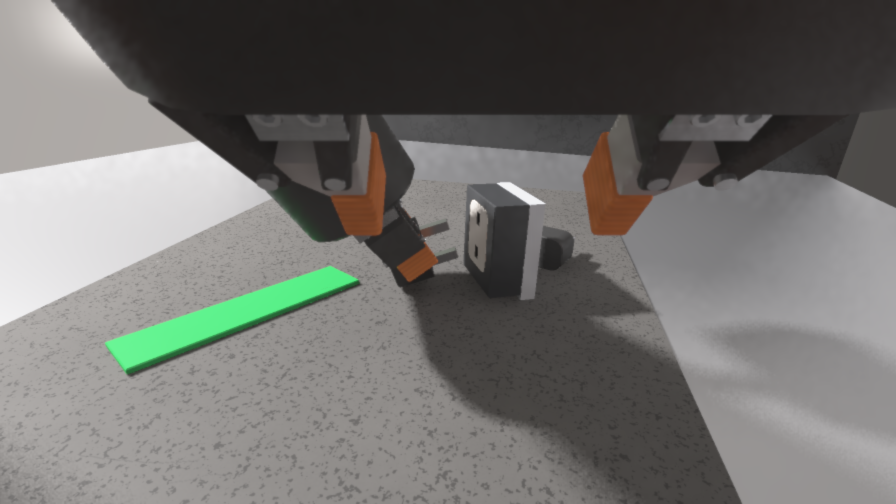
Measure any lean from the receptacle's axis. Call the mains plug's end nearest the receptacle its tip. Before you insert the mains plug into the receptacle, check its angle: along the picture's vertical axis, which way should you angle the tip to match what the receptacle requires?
Down
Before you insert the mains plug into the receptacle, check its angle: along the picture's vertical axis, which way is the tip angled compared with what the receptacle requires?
Up
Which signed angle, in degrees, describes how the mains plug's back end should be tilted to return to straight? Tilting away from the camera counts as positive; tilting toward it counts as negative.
-15°
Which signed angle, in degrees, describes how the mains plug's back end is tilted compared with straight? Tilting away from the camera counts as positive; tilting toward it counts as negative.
+15°
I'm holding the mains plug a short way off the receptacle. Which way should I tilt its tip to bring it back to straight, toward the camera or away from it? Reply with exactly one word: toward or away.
away
